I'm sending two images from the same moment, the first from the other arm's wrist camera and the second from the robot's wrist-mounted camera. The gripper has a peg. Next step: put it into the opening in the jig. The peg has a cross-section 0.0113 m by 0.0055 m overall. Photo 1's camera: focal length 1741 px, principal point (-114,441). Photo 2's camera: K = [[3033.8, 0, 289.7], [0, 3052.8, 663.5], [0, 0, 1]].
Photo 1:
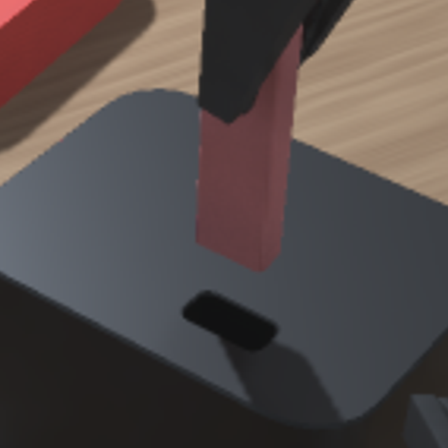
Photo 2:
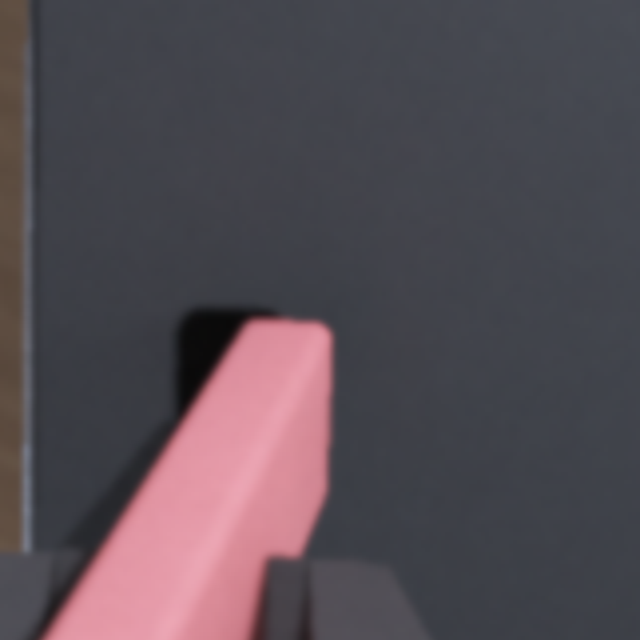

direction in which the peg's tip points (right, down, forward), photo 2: [0.12, -0.31, 0.94]
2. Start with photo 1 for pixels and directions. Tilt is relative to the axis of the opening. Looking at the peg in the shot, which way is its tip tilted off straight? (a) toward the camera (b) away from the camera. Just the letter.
b
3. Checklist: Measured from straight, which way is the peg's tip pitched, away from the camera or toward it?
The tip is pitched 7° away from the camera.
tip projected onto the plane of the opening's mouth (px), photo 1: (228,301)
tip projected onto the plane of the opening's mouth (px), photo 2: (283,375)
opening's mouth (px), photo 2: (229,410)
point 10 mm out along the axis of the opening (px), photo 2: (228,450)
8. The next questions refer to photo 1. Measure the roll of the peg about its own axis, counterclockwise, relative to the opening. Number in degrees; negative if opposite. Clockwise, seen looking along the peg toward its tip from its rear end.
0
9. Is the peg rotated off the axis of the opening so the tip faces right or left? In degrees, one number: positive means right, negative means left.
+4
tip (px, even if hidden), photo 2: (284,411)
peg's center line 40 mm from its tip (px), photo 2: (185,604)
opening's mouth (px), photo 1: (230,320)
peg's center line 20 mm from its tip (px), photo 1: (244,141)
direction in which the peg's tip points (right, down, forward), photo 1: [0.11, 0.62, 0.78]
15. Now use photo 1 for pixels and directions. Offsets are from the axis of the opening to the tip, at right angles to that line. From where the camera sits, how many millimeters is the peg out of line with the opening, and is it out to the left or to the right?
1 mm, to the left
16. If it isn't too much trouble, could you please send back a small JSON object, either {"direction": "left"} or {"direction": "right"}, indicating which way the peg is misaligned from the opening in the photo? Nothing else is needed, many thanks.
{"direction": "left"}
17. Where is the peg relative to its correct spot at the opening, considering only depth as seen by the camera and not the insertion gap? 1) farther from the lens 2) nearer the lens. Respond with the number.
1
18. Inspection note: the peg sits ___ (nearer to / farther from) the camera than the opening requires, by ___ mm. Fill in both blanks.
Farther from, 4 mm
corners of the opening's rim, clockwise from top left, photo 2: (177,310), (287,313), (281,508), (172,505)
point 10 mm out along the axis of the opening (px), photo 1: (239,266)
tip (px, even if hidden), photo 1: (237,249)
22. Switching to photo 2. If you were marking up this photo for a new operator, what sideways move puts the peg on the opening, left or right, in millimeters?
Left, 3 mm
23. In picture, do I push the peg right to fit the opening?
No
